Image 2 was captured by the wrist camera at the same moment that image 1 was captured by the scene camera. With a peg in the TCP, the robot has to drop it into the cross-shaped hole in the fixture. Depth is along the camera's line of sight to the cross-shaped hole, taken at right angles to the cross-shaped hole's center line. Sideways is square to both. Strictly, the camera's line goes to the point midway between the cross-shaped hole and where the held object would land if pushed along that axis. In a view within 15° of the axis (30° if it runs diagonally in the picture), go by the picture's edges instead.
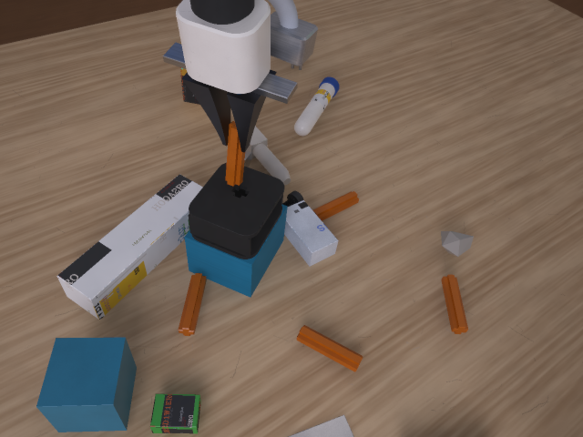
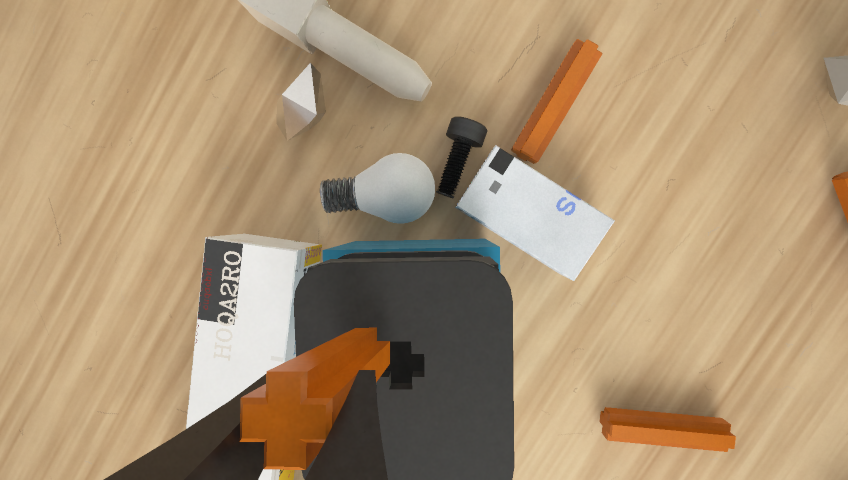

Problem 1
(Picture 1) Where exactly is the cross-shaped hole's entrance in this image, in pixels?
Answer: (240, 191)

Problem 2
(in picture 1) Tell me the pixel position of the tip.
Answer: (233, 181)

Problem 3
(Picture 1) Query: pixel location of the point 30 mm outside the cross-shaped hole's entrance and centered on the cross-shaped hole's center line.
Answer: (240, 167)

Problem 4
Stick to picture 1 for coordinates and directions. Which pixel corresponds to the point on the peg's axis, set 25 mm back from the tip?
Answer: (235, 159)

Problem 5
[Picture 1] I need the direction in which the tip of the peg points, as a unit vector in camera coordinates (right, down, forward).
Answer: [-0.14, 0.76, 0.64]

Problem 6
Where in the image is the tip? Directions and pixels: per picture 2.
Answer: (366, 351)

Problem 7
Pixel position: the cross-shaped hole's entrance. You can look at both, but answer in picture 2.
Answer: (400, 365)

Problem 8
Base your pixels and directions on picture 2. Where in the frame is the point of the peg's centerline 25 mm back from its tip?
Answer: (345, 369)

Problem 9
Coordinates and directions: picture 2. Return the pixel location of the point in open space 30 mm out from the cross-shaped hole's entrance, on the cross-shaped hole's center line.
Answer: (385, 413)

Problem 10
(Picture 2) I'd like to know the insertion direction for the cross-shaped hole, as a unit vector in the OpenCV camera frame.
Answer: [0.05, -0.06, 1.00]

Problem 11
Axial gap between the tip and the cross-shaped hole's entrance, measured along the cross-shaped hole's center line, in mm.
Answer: 3.1 mm

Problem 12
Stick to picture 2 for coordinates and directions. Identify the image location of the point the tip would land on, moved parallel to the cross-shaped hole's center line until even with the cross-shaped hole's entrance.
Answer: (368, 348)

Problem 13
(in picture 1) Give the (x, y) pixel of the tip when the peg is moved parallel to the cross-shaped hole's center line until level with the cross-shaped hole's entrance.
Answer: (233, 184)

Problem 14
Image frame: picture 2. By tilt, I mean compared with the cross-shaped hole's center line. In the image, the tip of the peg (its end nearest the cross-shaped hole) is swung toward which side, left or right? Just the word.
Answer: right

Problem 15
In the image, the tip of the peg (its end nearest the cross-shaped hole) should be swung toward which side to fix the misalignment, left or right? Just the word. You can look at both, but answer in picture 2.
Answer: left

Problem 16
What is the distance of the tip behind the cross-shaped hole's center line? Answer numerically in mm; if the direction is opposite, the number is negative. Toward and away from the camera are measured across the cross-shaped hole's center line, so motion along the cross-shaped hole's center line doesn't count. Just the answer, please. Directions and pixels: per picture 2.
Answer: -1.1

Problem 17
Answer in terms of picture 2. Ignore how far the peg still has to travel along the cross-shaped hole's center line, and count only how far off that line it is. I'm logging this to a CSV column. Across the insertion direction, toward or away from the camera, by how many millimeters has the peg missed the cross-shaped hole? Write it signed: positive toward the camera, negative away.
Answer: 1.1

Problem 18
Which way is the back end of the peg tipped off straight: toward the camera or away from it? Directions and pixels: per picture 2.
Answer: The back end is tipped toward the camera.

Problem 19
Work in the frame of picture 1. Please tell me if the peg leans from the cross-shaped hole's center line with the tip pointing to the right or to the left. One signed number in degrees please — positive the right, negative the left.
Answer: -3.9

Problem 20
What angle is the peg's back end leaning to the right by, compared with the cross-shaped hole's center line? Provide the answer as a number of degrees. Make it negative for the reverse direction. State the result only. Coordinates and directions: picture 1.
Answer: 3.9
